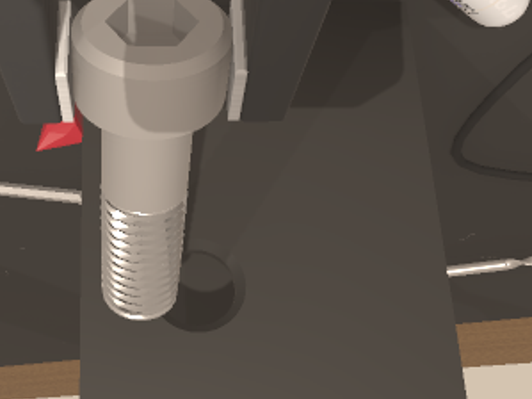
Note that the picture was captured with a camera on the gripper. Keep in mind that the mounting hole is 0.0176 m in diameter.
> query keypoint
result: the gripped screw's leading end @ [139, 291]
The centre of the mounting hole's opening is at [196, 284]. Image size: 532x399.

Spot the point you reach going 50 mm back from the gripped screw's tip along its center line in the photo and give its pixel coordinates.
[148, 105]
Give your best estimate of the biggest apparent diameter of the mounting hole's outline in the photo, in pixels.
80 px
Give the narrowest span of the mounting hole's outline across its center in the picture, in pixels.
75 px
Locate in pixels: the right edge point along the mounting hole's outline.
[236, 290]
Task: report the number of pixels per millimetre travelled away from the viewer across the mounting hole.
4.3
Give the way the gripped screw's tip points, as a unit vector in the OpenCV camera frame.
[0.04, 0.69, 0.72]
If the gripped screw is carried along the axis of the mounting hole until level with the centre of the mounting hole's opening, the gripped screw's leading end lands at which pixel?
[139, 307]
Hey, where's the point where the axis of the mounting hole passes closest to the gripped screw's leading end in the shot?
[200, 267]
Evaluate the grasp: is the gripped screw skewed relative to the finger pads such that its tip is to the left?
Yes
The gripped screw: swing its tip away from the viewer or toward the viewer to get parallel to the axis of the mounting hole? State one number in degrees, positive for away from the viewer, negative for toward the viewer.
21.8
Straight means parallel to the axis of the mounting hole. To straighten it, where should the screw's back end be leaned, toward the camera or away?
It should be leaned toward the camera.
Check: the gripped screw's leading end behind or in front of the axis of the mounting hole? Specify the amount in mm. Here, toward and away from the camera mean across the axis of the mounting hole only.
In front, 7 mm
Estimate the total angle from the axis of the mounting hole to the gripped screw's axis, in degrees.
21.8°
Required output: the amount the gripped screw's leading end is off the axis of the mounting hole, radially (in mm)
14 mm
